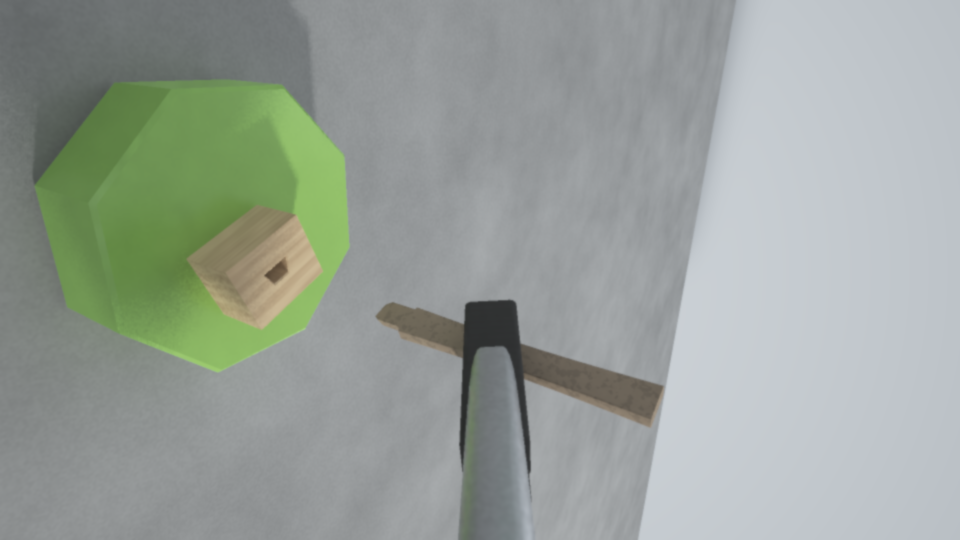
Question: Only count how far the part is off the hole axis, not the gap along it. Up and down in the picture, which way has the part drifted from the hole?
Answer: Down
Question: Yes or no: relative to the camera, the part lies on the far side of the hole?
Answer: Yes
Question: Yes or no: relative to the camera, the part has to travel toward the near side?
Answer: Yes
